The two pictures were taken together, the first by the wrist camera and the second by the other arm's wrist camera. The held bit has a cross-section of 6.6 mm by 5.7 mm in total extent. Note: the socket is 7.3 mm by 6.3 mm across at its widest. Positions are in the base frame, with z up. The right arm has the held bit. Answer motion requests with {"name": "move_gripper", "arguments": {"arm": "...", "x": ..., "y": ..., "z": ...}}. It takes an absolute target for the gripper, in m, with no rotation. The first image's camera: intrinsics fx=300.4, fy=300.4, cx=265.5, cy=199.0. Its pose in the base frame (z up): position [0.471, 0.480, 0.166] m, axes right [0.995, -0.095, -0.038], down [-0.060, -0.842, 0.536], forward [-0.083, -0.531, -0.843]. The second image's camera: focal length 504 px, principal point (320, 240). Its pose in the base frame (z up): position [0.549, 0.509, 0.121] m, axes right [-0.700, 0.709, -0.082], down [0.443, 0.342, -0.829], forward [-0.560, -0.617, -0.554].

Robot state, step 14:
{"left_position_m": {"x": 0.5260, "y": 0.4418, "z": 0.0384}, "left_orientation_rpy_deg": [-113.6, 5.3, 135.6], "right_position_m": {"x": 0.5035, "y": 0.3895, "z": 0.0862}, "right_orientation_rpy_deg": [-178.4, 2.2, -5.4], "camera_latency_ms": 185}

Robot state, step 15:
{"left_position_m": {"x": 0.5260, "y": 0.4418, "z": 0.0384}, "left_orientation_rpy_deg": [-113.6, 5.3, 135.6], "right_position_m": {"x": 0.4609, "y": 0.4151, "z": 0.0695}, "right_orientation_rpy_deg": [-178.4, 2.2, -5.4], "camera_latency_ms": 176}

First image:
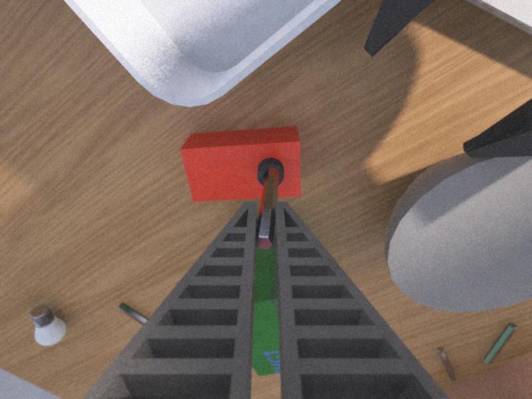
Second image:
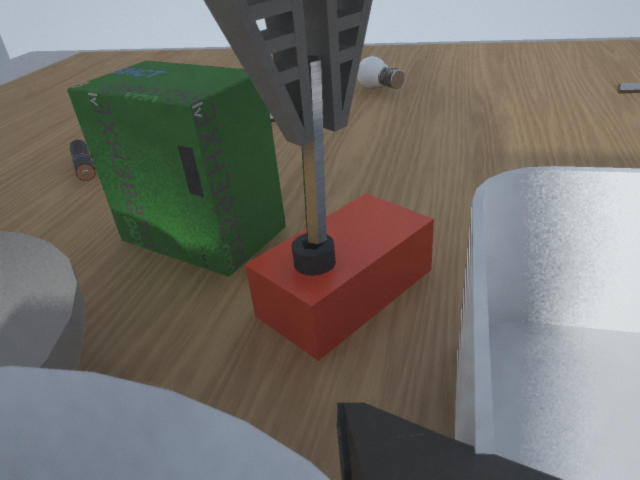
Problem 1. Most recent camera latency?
176 ms
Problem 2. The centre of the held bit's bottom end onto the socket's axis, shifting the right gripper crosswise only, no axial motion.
{"name": "move_gripper", "arguments": {"arm": "right", "x": 0.4593, "y": 0.4111, "z": 0.0695}}
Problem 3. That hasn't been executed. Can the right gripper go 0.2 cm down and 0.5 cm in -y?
{"name": "move_gripper", "arguments": {"arm": "right", "x": 0.4609, "y": 0.4101, "z": 0.0675}}
